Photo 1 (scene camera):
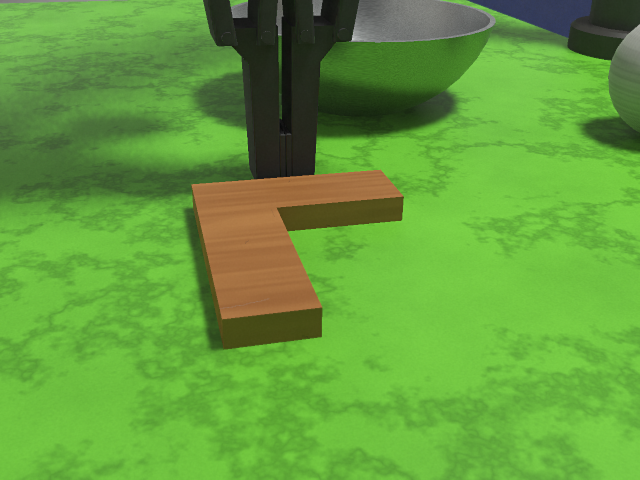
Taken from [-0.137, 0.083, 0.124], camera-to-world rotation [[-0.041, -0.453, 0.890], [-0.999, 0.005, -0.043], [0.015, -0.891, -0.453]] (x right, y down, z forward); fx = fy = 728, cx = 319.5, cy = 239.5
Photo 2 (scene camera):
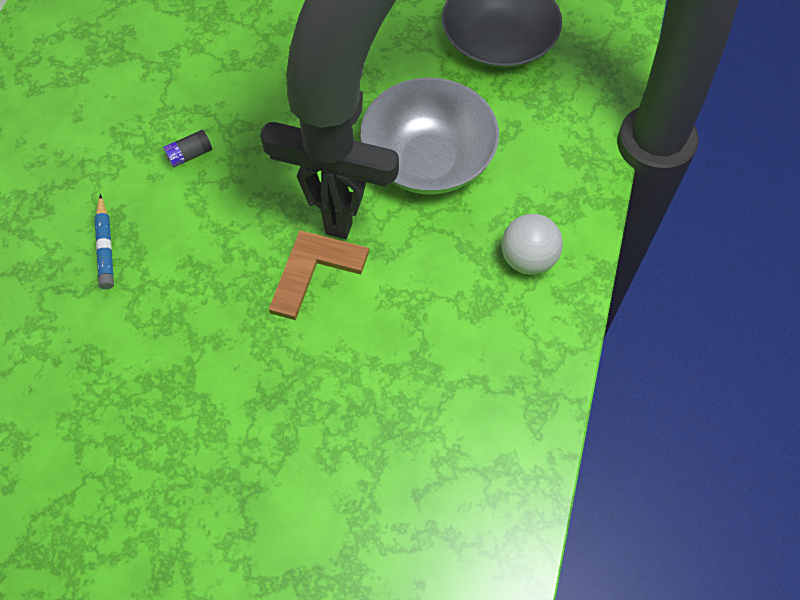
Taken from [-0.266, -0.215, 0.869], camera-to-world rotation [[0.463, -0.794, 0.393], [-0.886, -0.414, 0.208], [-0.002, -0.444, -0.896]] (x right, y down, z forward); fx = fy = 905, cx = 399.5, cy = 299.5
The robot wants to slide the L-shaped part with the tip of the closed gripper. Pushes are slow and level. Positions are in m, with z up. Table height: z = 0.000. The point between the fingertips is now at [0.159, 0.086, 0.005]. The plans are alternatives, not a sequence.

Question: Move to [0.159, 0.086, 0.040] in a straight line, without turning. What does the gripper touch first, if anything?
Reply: Nothing

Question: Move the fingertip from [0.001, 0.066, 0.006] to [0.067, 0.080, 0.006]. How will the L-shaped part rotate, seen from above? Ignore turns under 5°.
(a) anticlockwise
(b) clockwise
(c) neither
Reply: c

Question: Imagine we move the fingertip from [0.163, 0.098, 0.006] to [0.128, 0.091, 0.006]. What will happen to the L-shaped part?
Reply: It slides along with almost no turn.

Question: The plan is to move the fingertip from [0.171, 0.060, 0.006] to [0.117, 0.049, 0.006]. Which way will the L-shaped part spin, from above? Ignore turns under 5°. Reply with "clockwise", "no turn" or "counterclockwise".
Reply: clockwise

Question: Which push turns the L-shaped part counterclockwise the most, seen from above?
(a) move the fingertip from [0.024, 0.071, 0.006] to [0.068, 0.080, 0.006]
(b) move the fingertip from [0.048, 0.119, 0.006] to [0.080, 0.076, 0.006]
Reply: (b)

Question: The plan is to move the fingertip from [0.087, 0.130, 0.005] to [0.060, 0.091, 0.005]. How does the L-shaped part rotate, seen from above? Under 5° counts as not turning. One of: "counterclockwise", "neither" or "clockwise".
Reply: counterclockwise

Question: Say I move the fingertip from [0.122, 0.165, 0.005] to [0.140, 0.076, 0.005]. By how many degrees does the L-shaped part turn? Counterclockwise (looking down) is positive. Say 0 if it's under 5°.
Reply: -45

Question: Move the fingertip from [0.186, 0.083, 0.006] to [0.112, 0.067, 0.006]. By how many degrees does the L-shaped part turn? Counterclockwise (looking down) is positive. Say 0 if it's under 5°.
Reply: -14

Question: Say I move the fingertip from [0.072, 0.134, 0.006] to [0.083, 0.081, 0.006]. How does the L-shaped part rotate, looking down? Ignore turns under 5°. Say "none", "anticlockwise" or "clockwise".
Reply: anticlockwise

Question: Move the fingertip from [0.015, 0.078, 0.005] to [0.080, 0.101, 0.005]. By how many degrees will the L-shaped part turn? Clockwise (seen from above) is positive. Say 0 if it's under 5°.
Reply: 8
